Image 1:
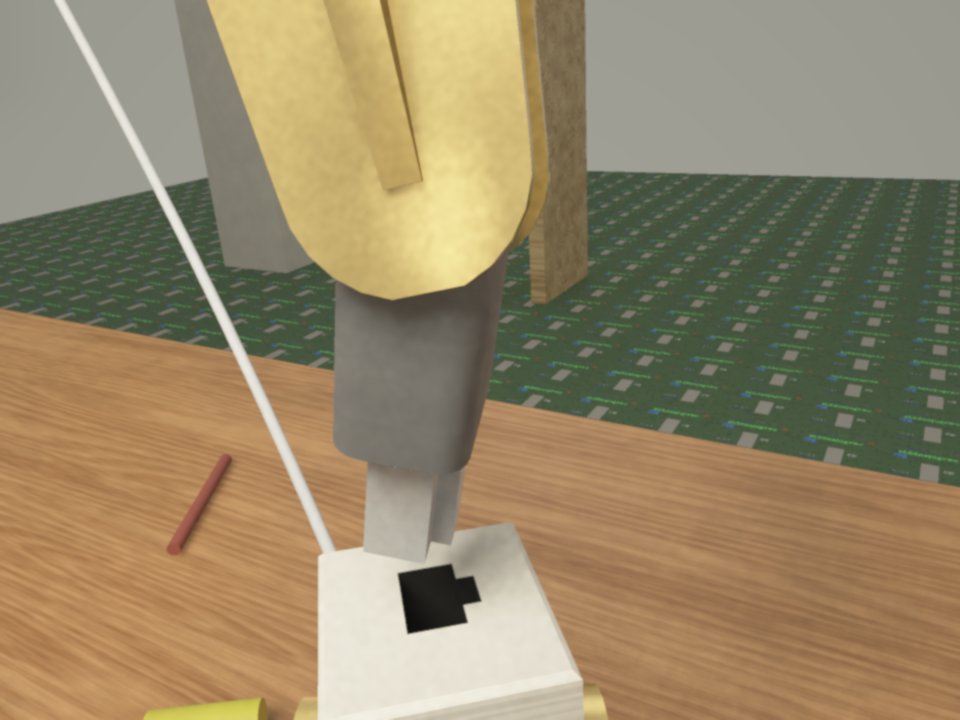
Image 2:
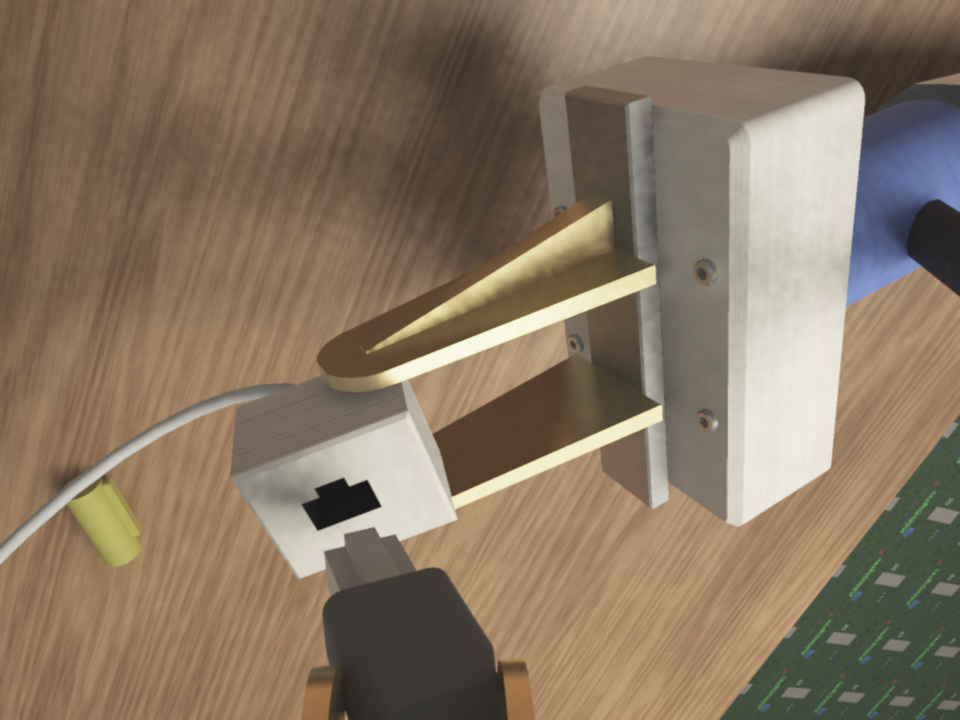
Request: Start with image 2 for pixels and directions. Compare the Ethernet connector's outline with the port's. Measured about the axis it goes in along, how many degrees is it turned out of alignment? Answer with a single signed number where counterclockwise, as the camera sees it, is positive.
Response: -20 degrees
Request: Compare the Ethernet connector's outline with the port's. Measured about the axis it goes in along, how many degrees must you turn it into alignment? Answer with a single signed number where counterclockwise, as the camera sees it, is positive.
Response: +20 degrees
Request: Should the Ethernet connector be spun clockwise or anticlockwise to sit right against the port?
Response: anticlockwise
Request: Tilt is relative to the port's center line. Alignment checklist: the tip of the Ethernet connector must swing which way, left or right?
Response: right
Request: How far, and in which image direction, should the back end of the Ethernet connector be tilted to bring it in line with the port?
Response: 11° to the left
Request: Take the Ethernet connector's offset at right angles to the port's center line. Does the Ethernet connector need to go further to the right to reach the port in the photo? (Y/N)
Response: N
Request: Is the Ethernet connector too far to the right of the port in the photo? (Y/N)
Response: Y
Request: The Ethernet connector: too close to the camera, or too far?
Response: Too far
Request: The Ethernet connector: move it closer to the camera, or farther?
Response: Closer
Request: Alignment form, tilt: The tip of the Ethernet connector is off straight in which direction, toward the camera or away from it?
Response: The tip is off straight by 12° away from the camera.
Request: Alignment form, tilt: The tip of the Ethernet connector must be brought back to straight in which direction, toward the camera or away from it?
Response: The tip must be brought back 12° toward the camera.
